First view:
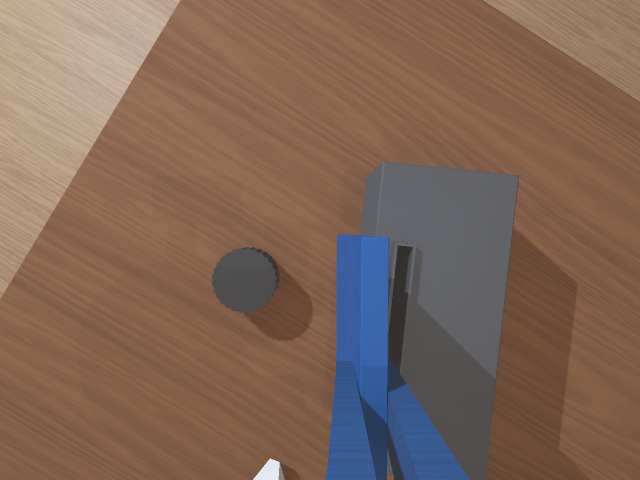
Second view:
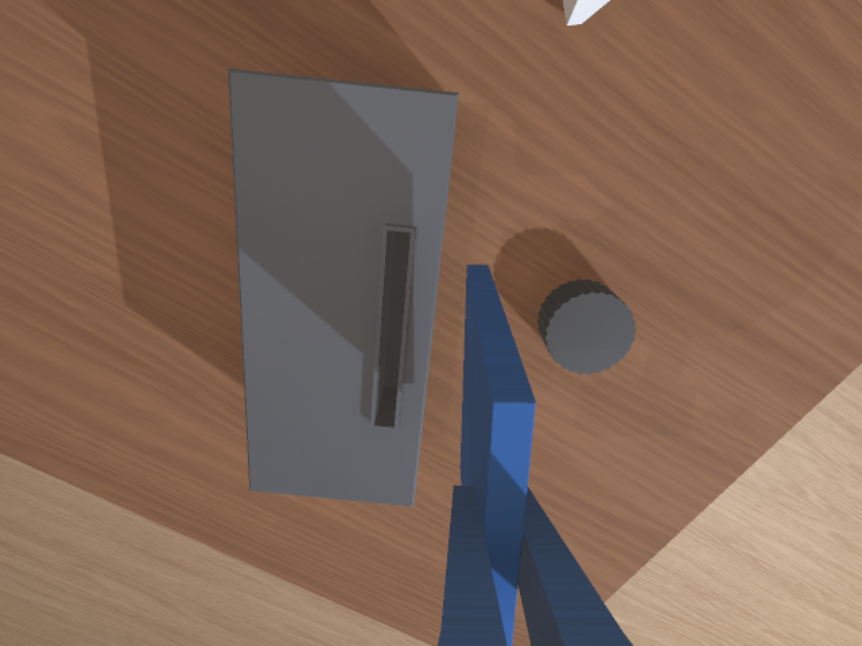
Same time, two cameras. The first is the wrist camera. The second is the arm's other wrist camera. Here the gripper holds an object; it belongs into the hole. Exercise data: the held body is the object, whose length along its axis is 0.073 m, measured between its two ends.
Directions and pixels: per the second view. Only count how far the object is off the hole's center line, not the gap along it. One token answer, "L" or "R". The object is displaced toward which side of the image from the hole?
R
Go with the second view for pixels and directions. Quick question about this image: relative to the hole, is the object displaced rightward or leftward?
It's displaced rightward.
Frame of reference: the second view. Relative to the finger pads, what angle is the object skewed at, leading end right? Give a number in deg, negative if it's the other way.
1
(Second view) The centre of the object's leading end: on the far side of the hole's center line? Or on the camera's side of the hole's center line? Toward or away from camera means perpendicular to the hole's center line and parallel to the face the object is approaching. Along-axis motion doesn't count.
far side
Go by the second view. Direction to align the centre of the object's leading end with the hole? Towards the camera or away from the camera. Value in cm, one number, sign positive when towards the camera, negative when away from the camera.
0.5
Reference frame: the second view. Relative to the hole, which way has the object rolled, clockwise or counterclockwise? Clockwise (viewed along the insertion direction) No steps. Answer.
counterclockwise
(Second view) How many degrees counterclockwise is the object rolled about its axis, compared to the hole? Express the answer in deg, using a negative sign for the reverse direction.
5
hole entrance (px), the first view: (397, 321)
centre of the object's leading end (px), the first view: (343, 316)
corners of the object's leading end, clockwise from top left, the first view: (336, 234), (350, 234), (349, 397), (335, 397)
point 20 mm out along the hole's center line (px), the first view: (409, 334)
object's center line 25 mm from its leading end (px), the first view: (349, 333)
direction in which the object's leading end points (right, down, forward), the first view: [-0.02, -0.03, 1.00]
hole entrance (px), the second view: (390, 337)
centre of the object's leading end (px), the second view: (472, 374)
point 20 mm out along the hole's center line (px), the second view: (383, 364)
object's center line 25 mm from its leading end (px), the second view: (478, 420)
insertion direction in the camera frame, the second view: [0.03, -0.37, 0.93]
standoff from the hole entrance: 1.4 cm
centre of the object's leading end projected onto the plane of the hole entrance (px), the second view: (470, 354)
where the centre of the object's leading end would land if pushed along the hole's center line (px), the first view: (340, 308)
